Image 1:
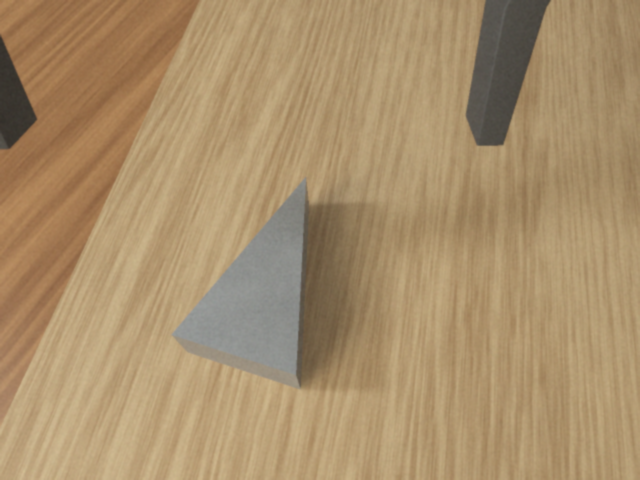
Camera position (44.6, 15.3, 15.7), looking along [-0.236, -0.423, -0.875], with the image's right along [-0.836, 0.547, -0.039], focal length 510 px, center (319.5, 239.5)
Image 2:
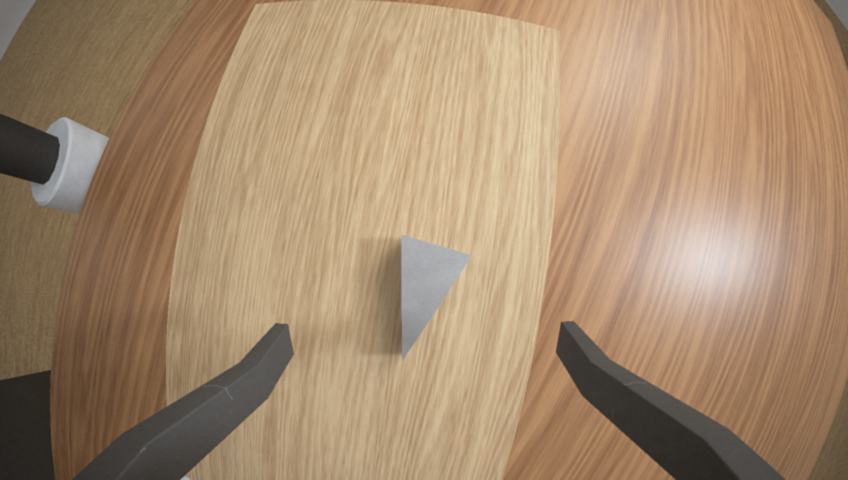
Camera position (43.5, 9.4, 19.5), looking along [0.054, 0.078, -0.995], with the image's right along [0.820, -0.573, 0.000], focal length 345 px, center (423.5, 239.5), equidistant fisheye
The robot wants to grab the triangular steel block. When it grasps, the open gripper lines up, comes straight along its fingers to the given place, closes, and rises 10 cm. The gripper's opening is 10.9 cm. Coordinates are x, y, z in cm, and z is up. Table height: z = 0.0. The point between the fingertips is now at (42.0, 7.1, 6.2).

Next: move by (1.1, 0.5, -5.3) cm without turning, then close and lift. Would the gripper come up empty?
No

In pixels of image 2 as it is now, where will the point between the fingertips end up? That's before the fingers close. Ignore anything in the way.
(436, 304)

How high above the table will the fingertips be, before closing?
0.9 cm
